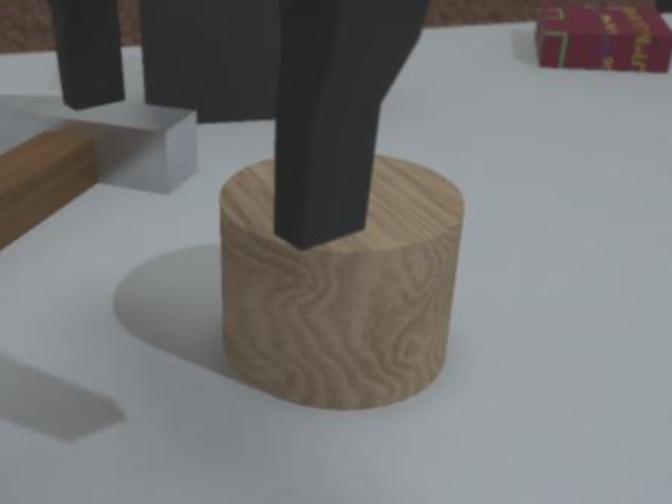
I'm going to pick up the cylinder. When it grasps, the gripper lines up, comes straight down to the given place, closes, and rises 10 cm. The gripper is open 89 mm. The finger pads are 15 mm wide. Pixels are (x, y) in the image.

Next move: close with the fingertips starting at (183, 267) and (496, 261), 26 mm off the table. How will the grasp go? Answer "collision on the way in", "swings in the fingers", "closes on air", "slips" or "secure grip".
secure grip
